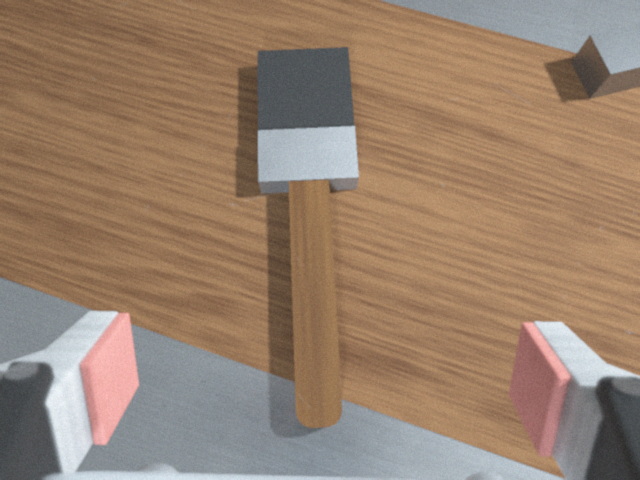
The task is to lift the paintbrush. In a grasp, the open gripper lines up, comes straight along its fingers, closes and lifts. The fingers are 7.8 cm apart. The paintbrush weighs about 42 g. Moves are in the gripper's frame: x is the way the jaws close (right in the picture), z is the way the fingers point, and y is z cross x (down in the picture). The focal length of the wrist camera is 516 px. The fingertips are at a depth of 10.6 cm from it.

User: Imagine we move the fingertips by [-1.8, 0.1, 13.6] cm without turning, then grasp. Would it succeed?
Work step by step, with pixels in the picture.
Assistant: Open fingertips: [200, 181] and [373, 184]
Their height above the table: 1.0 cm
Way in: clear.
The fingers overlap it by 1.0 cm from their tips.
Width at the pads: 4.4 cm
Once gripped, the pads press on it head-on.
Weight: about 42 g
Center of mass: [309, 184]
The pads can hold that.
Answer: Yes.

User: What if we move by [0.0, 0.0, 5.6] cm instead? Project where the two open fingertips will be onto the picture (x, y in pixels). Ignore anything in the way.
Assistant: [198, 247] and [453, 252]

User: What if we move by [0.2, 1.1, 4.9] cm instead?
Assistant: [203, 289] and [462, 295]

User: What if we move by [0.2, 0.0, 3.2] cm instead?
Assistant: [185, 280] and [481, 287]
